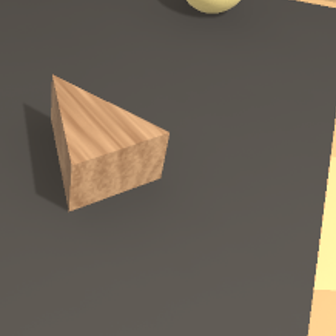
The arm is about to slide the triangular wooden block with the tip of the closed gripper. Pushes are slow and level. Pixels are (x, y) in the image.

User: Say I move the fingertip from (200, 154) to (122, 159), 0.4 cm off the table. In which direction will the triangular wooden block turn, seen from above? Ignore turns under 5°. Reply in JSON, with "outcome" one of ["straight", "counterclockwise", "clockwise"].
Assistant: {"outcome": "clockwise"}
